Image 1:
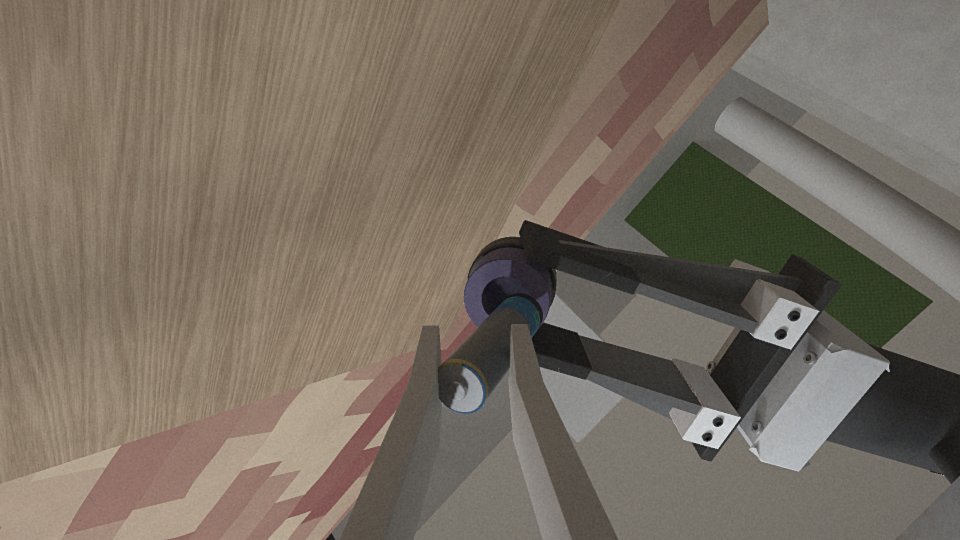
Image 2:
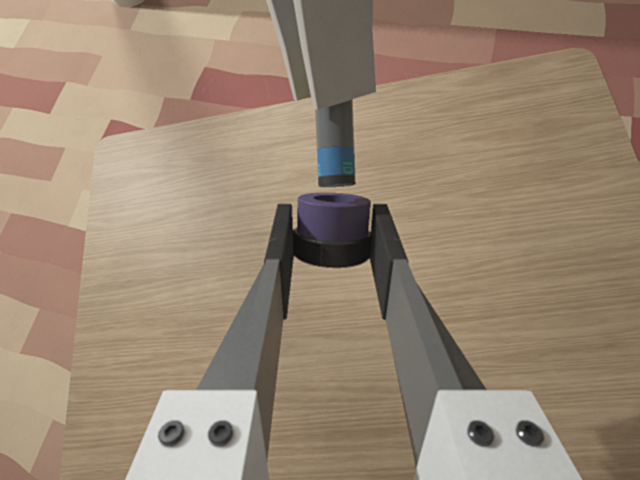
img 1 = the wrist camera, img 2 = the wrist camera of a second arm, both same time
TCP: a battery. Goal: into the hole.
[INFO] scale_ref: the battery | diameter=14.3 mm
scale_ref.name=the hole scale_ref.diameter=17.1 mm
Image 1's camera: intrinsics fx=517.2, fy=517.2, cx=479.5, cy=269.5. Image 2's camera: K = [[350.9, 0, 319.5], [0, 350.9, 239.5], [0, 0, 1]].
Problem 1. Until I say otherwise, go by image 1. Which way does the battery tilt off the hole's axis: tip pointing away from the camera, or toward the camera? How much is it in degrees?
toward, 3°
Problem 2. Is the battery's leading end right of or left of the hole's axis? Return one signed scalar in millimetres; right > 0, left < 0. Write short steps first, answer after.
Tip at (522, 313), hole at (506, 300)
Gap along the axis ≈ 5.9 mm
Pushed straight in, it lands at (523, 306)
Its miss has a component of 18.7 px right
Scale that way ≈ 2.96 px/mm
Offset = 18.7 / 2.96 = 6.3 mm
Answer: 6.3
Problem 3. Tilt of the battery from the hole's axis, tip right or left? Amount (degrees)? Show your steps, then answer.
Tip at (522, 313)
50 mm back along its center line: (458, 388)
If it were straight, that would be at (502, 394)
The difference has a component of 44.5 px left
At about 4.16 px/mm, that's 44.5 / 4.16 = 10.7 mm
Its back end leans asin(10.7 / 50) = 12° that way, so its tip points right
Answer: right, 12°
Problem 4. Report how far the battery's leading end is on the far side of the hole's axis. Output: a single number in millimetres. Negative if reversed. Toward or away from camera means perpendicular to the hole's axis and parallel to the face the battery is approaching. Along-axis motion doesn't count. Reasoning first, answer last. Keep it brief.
Image 1: tip at (522, 313), hole at (506, 300)
Image 2: tip at (337, 186), hole at (334, 198)
Let g be the gap along the axis, d the offset away from image 1's camera, and s the offset to the right in image 1
s ≈ 6.3 mm
In image 1 it looks 2.3 mm out along the axis: 0.38 g + 0.92 d - 0.04 s = 2.3
In image 2 it looks 4.7 mm out along the axis: 0.98 g - 0.03 d - 0.17 s = 4.7
Solving: g = 5.9 mm, d = 0.3 mm
Answer: 0.3
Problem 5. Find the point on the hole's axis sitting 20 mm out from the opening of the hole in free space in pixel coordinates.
(498, 324)
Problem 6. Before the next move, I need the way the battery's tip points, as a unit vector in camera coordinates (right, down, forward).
[0.38, -0.30, 0.88]
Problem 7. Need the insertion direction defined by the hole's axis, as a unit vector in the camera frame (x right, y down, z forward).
[0.17, -0.31, 0.94]
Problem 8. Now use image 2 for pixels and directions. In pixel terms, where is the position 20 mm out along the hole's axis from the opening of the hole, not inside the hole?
(336, 147)
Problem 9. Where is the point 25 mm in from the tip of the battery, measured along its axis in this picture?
(334, 118)
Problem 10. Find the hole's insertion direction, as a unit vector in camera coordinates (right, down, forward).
[-0.04, 0.96, 0.29]
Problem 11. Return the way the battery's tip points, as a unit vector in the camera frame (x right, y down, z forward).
[0.05, 0.99, 0.09]
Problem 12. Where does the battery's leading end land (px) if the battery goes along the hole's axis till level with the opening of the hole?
(336, 201)
